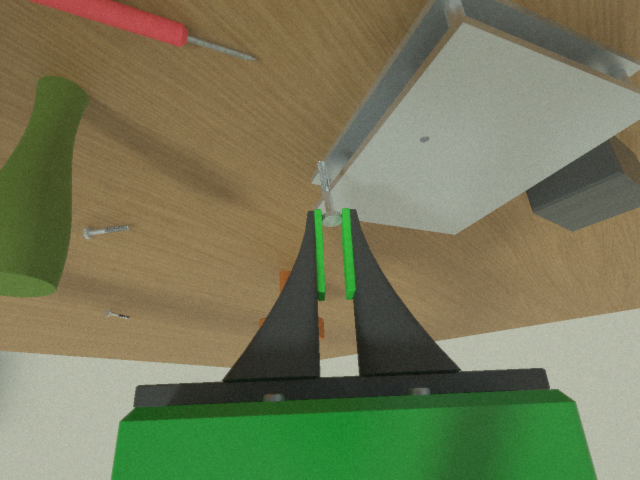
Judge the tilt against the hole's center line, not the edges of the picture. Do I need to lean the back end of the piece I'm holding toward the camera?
No.

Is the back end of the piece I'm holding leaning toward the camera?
Yes.

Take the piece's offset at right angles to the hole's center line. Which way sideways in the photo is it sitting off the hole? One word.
left

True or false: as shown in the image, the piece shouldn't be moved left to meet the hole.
True

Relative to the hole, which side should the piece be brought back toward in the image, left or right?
Right

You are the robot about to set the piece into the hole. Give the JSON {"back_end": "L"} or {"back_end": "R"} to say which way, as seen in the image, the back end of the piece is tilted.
{"back_end": "R"}

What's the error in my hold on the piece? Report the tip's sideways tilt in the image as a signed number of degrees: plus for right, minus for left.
-5.9°

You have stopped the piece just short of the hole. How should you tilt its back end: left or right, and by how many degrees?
Left, 5.9°

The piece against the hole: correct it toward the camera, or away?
toward the camera

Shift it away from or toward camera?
Toward
